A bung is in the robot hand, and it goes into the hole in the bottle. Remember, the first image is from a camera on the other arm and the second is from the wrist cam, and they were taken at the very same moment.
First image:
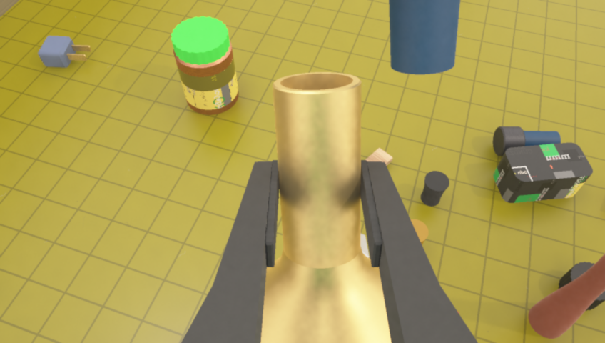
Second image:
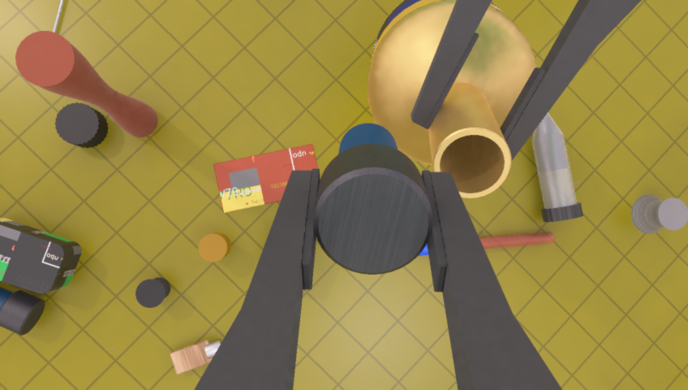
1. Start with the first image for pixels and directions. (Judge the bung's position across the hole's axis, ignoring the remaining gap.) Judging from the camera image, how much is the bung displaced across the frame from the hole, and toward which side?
26.2 mm toward the right
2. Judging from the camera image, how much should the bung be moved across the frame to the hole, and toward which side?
26.2 mm toward the left
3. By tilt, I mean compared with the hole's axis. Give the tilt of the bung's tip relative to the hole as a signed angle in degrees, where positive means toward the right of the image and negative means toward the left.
+2°
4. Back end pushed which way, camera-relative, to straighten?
Away from the camera.
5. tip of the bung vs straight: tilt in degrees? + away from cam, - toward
+5°
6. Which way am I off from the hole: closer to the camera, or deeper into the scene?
Deeper into the scene.
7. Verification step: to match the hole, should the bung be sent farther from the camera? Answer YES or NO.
NO
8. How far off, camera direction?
12.9 mm too far from the camera.
